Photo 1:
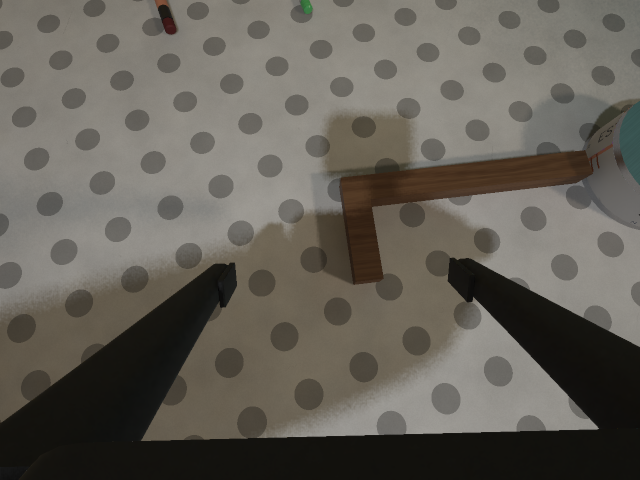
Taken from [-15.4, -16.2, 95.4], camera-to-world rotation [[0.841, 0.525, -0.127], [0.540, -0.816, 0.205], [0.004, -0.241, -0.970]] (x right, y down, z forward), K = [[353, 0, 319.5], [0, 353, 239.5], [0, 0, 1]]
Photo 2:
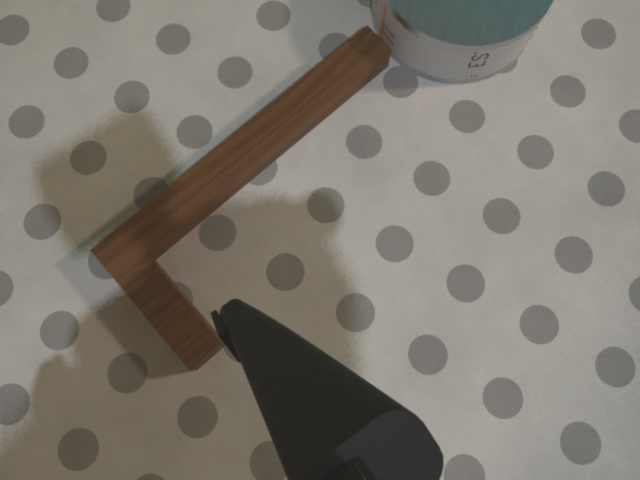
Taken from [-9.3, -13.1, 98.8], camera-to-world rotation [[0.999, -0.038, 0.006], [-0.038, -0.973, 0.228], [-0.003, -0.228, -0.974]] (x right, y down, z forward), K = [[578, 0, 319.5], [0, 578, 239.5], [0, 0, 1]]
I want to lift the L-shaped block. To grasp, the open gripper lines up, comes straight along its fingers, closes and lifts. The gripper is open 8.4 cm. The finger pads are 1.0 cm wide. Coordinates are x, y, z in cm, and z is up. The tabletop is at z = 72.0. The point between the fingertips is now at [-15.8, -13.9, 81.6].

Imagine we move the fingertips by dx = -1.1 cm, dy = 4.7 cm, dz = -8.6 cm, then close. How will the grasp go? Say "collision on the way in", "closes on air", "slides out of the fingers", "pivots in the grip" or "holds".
holds

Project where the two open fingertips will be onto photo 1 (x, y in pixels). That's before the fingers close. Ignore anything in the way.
[293, 224] and [419, 222]

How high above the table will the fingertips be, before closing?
1.0 cm

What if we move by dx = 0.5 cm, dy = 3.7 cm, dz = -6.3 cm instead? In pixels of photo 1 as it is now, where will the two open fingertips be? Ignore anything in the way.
[304, 241] and [446, 238]

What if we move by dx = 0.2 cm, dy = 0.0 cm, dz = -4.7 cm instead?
[259, 289] and [420, 285]

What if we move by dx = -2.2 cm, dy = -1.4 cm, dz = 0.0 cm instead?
[169, 274] and [381, 269]

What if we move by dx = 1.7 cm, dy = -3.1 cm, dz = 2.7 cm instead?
[202, 378] and [484, 371]
